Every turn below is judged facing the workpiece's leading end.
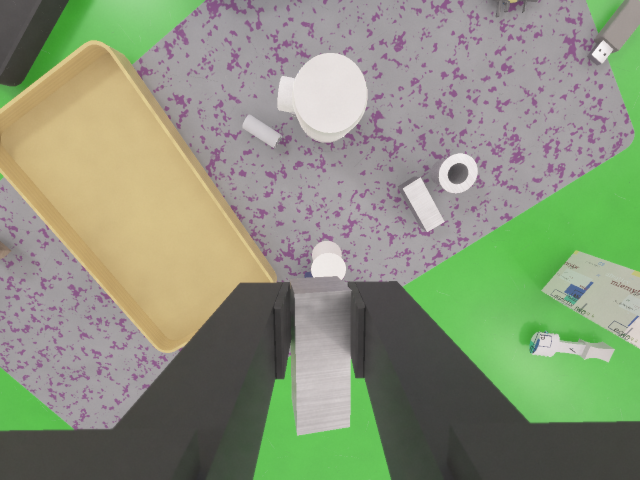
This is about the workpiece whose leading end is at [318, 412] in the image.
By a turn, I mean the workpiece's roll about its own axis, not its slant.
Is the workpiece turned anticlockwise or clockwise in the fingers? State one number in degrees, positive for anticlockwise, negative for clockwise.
-11

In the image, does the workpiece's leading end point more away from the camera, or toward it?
Away

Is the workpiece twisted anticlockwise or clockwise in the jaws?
Clockwise
